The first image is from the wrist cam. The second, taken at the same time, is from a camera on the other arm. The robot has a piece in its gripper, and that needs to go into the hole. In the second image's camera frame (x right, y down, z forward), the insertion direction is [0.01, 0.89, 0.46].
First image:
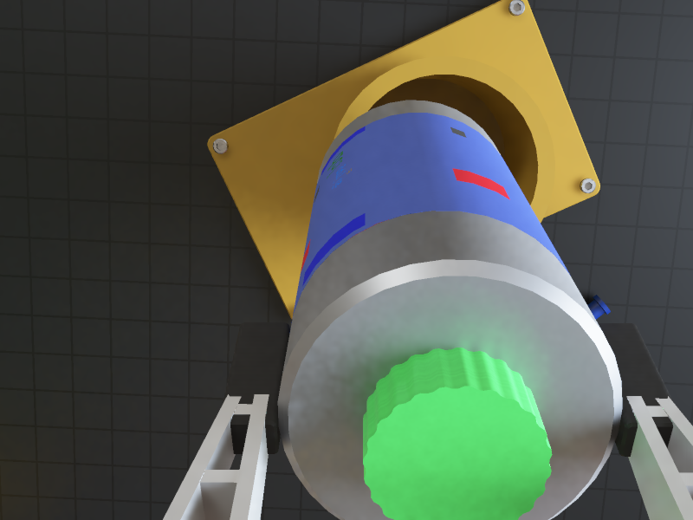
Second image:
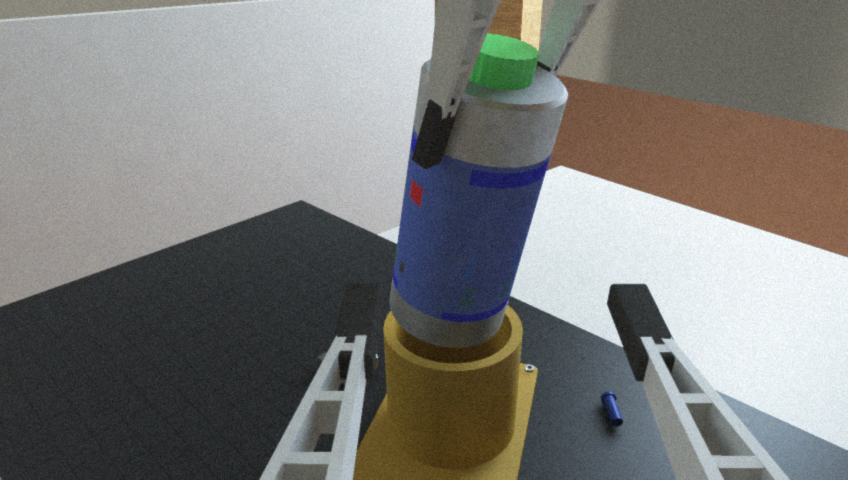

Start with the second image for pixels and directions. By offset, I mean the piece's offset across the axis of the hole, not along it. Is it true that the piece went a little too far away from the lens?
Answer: No
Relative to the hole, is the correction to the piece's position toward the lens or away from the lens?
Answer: Away from the lens
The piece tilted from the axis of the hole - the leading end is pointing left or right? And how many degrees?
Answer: 8.7 deg left
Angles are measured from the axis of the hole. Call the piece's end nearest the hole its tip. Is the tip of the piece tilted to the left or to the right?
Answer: The tip is tilted to the left.
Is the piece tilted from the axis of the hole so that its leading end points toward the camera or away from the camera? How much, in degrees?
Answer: 7.8 deg away
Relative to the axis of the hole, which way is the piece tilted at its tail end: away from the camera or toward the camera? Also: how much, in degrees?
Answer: 7.8 deg toward
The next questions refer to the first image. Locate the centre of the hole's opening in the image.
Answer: x=441, y=172
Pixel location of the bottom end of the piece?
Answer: x=410, y=192
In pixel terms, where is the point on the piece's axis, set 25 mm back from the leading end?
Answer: x=415, y=219
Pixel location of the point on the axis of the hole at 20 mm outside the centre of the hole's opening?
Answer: x=448, y=178
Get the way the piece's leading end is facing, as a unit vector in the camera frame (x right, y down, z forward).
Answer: [0.02, -0.39, 0.92]
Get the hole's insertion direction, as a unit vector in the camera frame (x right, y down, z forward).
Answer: [0.01, -0.20, 0.98]
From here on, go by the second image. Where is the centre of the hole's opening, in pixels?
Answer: x=452, y=325
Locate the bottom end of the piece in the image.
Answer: x=446, y=308
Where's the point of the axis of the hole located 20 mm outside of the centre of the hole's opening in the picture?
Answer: x=453, y=295
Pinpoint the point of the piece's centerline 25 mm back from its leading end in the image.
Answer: x=453, y=271
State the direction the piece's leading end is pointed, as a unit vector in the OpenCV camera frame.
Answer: [-0.14, 0.81, 0.57]
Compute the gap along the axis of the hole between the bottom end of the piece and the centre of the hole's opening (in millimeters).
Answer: 20.0
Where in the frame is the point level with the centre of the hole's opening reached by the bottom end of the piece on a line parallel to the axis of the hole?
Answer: x=445, y=338
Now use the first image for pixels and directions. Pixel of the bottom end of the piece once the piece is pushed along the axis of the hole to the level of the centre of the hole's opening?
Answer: x=406, y=186
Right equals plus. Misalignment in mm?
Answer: -12.0 mm
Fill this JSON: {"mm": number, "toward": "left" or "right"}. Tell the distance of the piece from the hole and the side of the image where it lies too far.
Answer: {"mm": 12.0, "toward": "left"}
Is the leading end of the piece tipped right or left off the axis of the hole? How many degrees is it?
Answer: 0.6 deg right
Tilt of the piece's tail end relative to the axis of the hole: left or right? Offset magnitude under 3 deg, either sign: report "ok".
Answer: ok
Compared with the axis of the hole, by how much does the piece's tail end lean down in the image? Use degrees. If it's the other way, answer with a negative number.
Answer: 11.7
